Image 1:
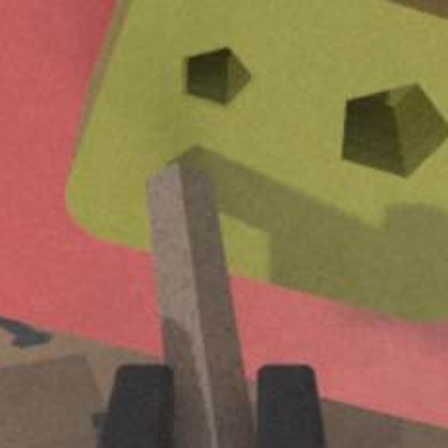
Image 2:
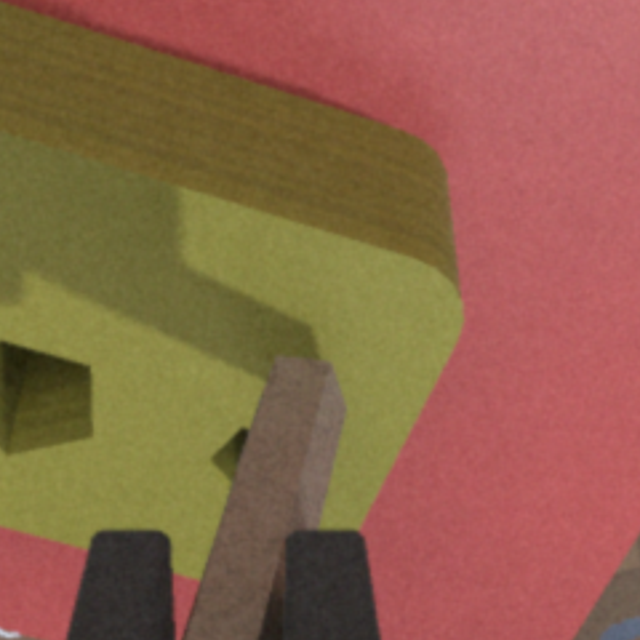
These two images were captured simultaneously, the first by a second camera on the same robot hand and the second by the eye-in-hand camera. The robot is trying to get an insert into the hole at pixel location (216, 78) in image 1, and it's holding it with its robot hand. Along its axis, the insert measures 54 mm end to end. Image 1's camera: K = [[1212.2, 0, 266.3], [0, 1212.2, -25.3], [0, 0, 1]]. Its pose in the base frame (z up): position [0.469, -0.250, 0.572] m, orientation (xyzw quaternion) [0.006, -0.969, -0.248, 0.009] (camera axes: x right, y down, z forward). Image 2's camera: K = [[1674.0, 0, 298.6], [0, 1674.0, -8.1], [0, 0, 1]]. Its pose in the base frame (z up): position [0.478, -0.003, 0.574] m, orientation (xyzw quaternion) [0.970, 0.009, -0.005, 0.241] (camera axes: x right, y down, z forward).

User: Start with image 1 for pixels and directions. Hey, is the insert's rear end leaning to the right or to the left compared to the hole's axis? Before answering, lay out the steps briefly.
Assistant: Tip at (178, 185)
30 mm back along its center line: (201, 352)
If it were straight, that would be at (167, 331)
The difference has a component of 35.5 px to the right
At about 7.61 px/mm, that's 35.5 / 7.61 = 4.7 mm
Its rear end leans asin(4.7 / 30) = 9° that way, so its tip points to the left
Answer: Right
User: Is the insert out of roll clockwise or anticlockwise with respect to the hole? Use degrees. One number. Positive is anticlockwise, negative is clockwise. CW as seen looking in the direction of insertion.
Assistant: +20
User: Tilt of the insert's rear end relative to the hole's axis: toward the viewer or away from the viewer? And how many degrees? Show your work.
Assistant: Tip at (178, 185)
30 mm back along its center line: (201, 352)
If it were straight, that would be at (167, 331)
The difference has a component of 22.9 px away from the viewer
At about 5.56 px/mm, that's 22.9 / 5.56 = 4.1 mm
Its rear end leans asin(4.1 / 30) = 8° that way, so its tip points toward the viewer
Answer: Away, 8 degrees
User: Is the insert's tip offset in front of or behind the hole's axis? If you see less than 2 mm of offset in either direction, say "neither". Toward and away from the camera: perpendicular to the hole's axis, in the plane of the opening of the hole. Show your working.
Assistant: Image 1: tip at (178, 185), hole at (216, 78)
Image 2: tip at (303, 391), hole at (255, 464)
Let g be the gap along the axis, d the offset away from image 1's camera, and s the offset to the right in image 1
s ≈ -4.6 mm
In image 1 it looks 16.4 mm out along the axis: 0.55 g + 0.83 d + 0.02 s = 16.4
In image 2 it looks -8.3 mm out along the axis: 0.69 g - 0.72 d - 0.02 s = -8.3
Solving: g = 5.1 mm, d = 16.5 mm
Answer: Behind
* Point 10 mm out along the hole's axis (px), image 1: (214, 117)
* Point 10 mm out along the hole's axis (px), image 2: (252, 525)
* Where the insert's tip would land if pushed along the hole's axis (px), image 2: (303, 362)
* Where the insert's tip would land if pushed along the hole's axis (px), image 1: (180, 165)
